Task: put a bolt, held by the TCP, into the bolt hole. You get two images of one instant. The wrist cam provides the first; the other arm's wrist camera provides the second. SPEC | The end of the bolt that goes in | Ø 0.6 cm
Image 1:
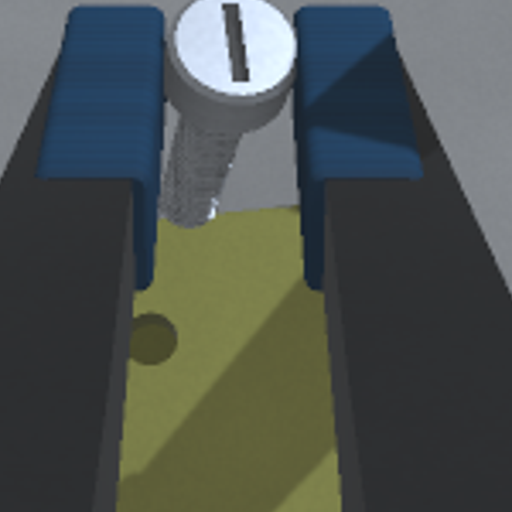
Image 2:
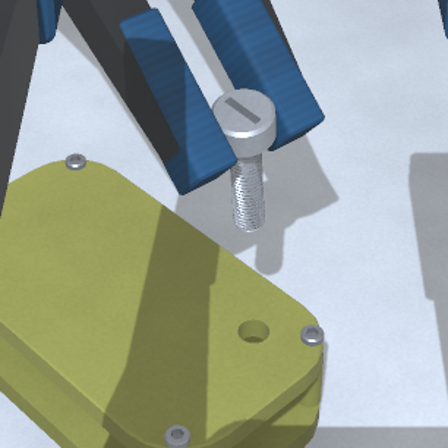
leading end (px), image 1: (187, 202)
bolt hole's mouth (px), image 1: (150, 339)
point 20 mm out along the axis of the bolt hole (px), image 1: (142, 282)
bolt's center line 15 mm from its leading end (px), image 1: (210, 128)
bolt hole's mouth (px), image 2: (253, 331)
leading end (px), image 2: (249, 220)
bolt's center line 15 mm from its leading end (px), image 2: (246, 166)
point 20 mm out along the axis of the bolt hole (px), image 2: (256, 255)
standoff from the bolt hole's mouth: 33.8 mm
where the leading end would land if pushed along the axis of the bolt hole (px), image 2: (245, 353)
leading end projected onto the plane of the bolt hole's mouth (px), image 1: (193, 309)
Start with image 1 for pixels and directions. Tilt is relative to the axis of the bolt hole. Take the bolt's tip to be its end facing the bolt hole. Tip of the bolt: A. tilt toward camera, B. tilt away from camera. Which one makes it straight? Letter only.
B
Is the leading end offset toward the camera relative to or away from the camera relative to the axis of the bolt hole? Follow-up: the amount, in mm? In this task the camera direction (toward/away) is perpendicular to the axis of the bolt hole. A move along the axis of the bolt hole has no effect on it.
3.0 mm away
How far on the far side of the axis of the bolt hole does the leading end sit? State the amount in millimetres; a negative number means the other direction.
3.0
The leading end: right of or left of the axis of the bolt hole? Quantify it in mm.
5.4 mm right
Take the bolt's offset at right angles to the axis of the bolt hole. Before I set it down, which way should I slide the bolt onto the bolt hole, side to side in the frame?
Left
